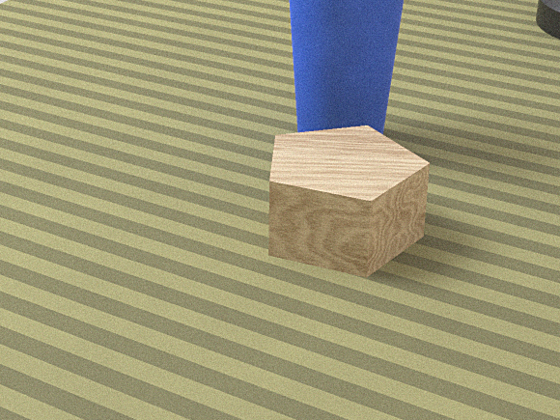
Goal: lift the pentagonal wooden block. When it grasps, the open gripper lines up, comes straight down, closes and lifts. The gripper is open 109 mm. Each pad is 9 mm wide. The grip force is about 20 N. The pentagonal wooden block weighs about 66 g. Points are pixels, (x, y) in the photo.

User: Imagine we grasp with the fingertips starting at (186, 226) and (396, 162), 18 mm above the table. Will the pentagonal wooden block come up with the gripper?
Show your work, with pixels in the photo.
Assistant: Way in: clear.
The fingers overlap it by 18 mm from their tips.
Width at the pads: 57 mm
Once gripped, the pads press on it about 20° from head-on.
Weight: about 66 g
Center of mass: (340, 196), 13 mm horizontally from the middle of where it's gripped
The pads can hold that.
Answer: Yes.
